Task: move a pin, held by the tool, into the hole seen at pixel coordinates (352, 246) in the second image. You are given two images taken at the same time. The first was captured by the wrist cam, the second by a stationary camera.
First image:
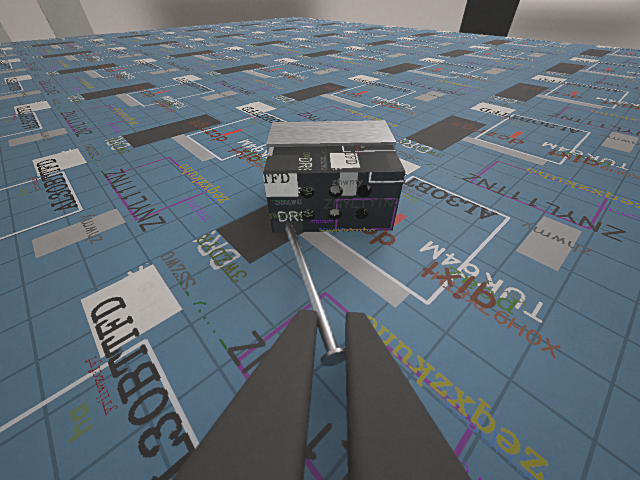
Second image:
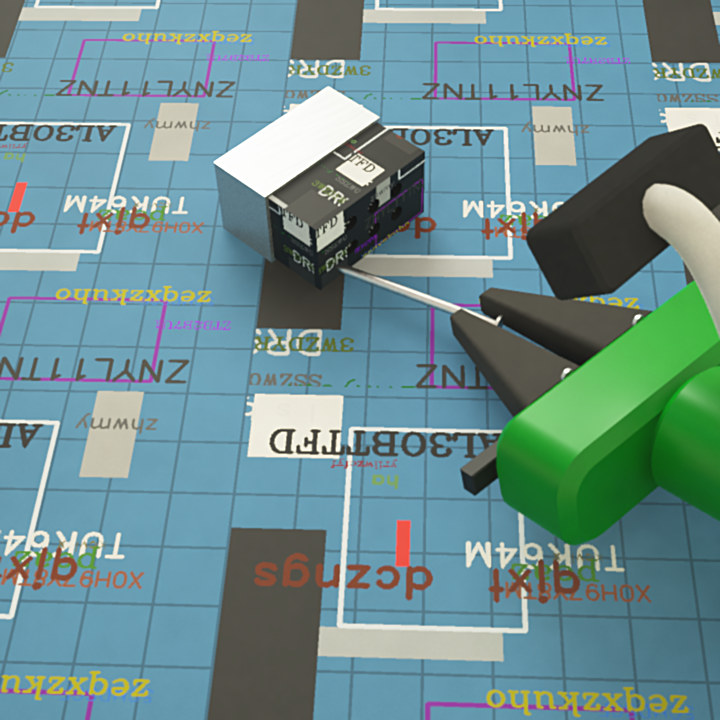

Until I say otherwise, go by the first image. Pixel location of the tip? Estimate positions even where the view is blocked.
(286, 220)
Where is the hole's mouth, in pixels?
(308, 215)
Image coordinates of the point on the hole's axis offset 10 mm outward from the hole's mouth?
(308, 229)
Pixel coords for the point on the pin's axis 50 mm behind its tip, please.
(318, 309)
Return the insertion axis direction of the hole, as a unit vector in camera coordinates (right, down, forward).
[-0.02, -0.68, 0.74]
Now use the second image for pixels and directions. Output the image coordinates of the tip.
(334, 265)
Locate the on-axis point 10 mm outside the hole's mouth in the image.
(371, 259)
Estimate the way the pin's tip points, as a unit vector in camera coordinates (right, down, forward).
[-0.88, -0.35, 0.32]
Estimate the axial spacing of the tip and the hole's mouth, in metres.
0.000 m
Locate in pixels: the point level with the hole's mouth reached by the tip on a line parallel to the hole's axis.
(333, 265)
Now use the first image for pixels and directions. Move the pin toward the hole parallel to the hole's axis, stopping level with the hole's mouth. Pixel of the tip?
(286, 219)
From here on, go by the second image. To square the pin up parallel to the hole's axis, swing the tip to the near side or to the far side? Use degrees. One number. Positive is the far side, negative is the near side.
9
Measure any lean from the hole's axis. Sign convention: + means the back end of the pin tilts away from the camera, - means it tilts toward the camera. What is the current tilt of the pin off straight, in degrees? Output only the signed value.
+9
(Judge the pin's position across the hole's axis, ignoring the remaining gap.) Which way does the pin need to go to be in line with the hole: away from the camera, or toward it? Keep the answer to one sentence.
It needs to go away from the camera.
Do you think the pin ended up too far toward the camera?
Yes
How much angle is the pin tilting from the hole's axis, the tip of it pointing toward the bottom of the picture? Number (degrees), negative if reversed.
13
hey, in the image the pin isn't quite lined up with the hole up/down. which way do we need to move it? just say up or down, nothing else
up
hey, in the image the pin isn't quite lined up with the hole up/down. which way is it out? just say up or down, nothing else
down
